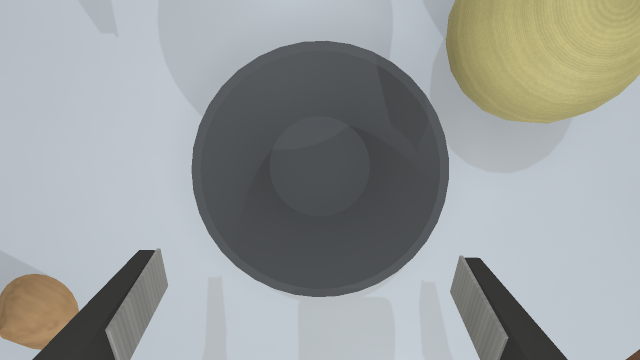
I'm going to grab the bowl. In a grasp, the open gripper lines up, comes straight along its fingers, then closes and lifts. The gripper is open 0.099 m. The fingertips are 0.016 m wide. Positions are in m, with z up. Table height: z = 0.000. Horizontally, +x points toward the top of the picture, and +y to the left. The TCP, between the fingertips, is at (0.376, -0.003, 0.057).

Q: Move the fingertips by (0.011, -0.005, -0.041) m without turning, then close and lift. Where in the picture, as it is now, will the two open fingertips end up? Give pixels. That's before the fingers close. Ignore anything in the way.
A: (212, 209) and (431, 214)

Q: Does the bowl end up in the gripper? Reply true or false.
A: true
